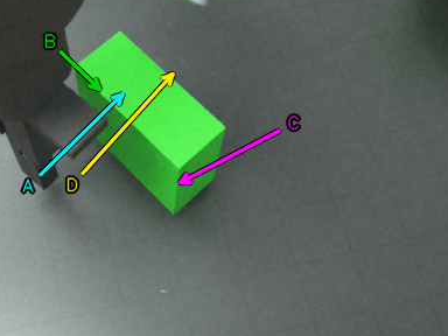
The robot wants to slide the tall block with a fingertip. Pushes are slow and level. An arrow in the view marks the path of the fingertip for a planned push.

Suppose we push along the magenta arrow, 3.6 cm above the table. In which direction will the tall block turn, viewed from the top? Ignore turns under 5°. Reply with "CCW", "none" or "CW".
CW
